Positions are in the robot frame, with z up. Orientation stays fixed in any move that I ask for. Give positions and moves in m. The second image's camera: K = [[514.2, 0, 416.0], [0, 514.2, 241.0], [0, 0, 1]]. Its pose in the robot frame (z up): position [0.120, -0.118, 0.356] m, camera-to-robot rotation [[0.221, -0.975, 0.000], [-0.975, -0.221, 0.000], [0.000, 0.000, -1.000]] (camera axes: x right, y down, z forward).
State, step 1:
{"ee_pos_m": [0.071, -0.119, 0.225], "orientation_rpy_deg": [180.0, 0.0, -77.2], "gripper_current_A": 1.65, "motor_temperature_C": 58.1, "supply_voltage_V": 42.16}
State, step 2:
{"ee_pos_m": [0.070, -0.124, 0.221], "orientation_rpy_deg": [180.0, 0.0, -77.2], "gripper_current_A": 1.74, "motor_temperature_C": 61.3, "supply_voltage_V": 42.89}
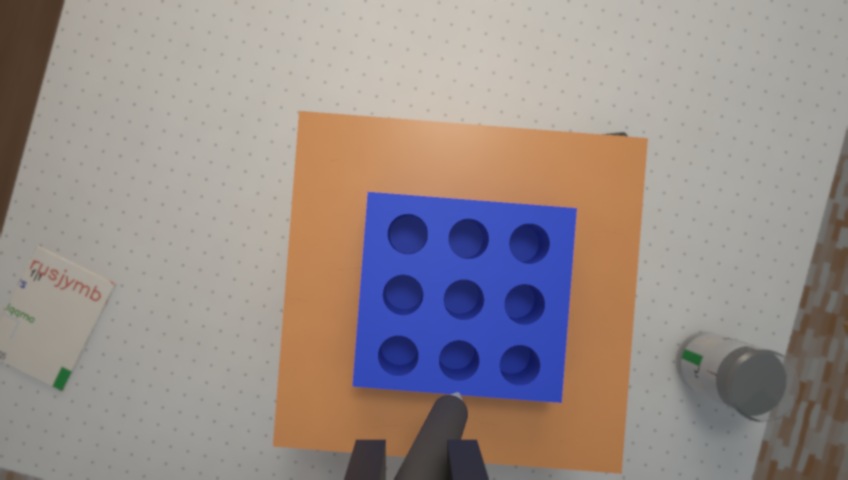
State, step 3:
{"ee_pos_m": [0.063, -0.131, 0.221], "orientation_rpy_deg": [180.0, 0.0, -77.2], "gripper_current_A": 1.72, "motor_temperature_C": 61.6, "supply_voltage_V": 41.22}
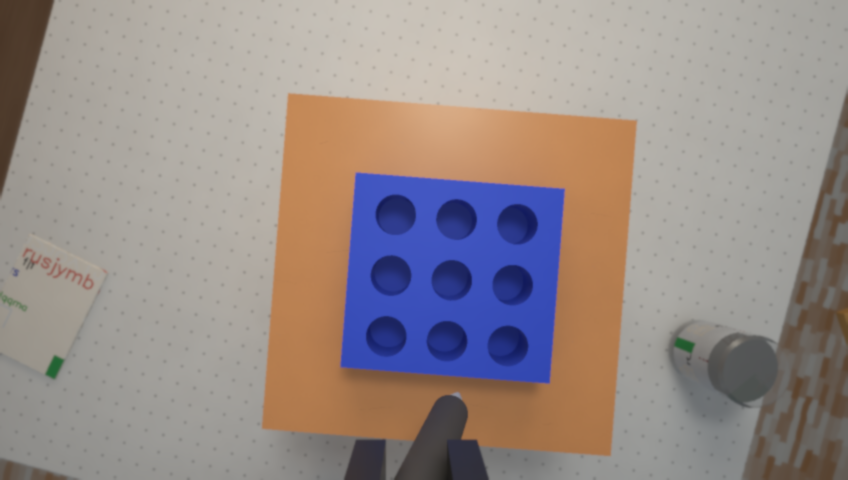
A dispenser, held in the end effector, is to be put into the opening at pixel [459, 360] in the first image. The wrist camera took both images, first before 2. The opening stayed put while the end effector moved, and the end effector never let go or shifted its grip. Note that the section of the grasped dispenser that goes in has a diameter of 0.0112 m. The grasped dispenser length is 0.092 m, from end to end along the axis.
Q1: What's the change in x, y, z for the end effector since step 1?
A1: [-0.008, -0.012, -0.004]
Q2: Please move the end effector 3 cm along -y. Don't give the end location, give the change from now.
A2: [0.000, -0.030, 0.000]
